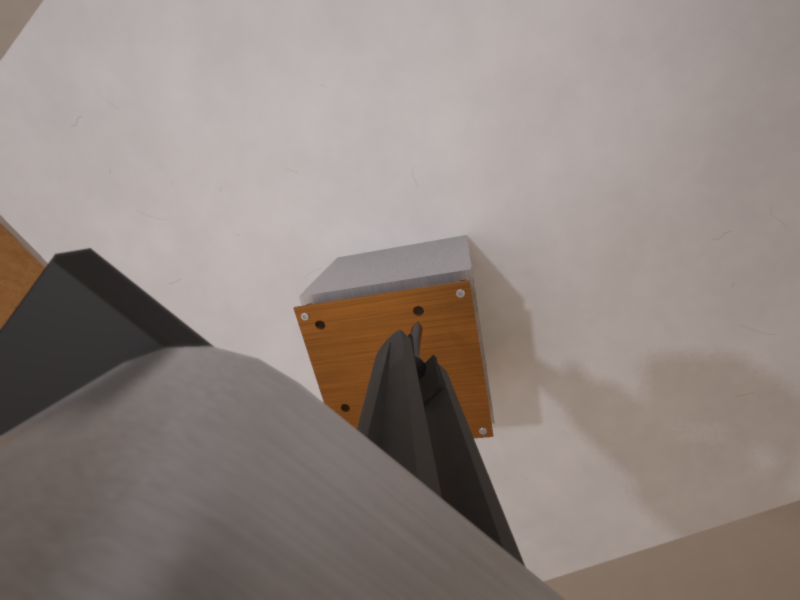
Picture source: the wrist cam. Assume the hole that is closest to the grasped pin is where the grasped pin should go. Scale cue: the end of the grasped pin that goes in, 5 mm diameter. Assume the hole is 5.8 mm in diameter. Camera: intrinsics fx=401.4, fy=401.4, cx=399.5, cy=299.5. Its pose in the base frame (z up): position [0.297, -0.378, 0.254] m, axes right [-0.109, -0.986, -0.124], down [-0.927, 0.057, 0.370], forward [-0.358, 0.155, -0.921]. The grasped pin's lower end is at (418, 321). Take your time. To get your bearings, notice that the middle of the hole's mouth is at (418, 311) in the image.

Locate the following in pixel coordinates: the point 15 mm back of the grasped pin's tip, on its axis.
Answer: (415, 336)
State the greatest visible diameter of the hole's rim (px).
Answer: 11
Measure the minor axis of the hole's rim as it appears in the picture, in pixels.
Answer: 10
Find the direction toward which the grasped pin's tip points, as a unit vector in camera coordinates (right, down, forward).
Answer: [0.11, -0.37, 0.92]
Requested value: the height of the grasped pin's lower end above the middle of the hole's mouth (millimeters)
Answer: 26.6
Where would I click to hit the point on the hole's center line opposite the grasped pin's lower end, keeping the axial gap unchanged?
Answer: (413, 333)
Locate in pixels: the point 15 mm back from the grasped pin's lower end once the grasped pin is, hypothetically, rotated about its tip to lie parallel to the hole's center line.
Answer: (415, 336)
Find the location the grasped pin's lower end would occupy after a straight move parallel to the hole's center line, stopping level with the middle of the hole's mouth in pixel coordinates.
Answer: (422, 300)
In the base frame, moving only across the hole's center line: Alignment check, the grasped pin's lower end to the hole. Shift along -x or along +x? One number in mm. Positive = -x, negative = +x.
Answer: 5.9
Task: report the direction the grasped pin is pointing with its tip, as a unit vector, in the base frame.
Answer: [0.00, 0.02, -1.00]
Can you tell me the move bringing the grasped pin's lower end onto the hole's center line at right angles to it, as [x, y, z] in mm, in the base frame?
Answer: [-5.9, 2.6, 0.0]
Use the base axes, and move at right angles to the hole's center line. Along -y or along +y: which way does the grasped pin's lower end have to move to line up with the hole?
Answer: +y
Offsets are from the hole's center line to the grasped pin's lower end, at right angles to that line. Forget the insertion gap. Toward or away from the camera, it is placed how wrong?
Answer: Too much toward the camera
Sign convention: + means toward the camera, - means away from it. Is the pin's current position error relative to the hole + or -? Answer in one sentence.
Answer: The error is +.
